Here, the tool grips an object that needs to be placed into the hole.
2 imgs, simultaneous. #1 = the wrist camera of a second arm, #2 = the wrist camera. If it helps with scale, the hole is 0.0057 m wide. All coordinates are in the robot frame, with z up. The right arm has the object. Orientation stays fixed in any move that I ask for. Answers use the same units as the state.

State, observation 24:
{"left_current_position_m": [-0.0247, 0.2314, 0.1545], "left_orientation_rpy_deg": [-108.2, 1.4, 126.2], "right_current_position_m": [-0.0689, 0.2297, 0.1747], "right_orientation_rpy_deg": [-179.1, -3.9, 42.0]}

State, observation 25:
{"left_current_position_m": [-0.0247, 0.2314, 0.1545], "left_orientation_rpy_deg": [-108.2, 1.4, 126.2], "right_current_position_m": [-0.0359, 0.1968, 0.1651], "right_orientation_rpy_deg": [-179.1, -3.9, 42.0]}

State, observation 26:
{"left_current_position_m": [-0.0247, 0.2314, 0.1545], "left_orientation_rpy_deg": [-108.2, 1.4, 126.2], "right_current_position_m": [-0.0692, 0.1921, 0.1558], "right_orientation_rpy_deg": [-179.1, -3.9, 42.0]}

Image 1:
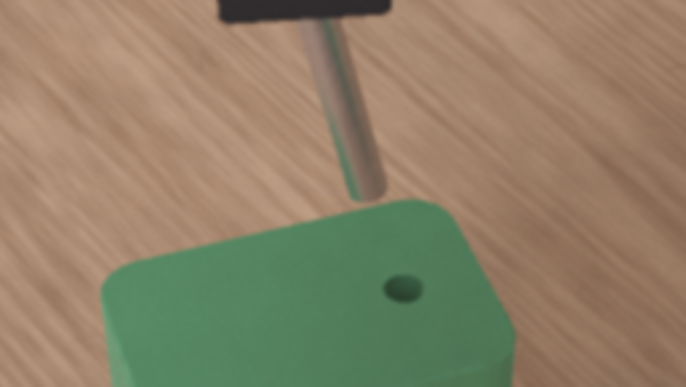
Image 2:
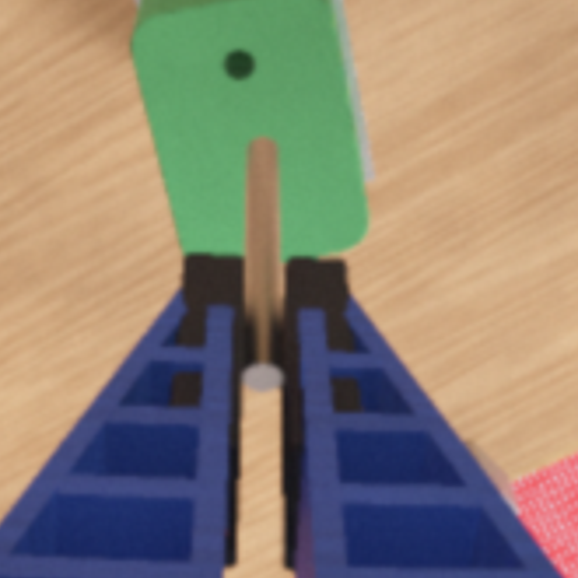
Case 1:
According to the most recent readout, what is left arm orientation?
[-108.2, 1.4, 126.2]
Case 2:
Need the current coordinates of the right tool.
[-0.0692, 0.1921, 0.1558]
